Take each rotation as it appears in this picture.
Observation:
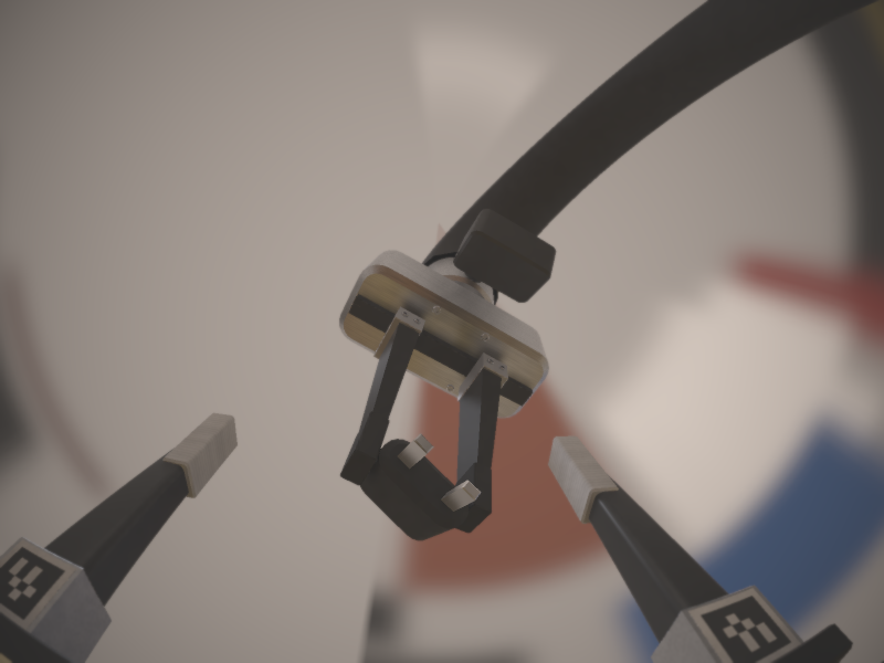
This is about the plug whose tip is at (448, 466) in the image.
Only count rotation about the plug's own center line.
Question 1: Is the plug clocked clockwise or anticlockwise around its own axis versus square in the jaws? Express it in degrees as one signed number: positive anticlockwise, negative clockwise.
-22
